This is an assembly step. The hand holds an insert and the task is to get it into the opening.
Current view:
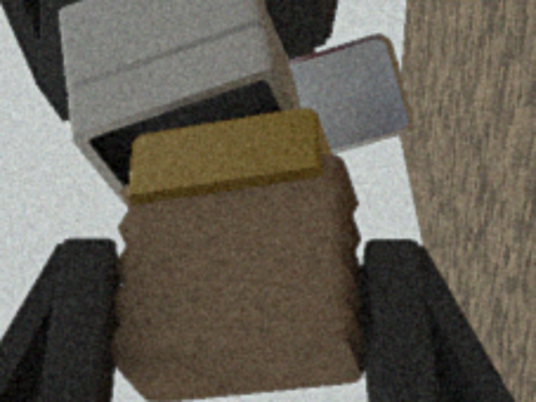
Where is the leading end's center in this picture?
(240, 157)
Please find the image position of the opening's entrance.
(197, 145)
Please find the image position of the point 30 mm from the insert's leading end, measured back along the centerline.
(240, 368)
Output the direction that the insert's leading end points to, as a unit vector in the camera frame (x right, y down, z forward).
[0.01, -0.80, 0.60]
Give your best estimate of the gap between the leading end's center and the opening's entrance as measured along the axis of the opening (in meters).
0.0048 m
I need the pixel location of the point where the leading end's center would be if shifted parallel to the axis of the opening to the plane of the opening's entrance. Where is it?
(234, 129)
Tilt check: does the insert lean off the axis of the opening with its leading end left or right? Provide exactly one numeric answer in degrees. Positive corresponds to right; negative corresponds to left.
10
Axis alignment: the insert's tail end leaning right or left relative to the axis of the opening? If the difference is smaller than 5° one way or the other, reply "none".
Left
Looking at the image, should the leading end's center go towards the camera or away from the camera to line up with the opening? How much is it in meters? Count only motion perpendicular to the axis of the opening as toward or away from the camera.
Away, 0.0019 m
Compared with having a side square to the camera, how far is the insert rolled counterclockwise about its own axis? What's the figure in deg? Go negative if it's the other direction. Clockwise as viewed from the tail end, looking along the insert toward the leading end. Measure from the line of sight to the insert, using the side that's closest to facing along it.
16
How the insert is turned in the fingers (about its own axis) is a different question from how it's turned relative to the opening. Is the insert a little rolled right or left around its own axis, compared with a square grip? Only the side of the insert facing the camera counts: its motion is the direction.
Left
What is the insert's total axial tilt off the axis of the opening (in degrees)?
11°
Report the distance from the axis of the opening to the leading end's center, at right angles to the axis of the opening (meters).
0.0057 m
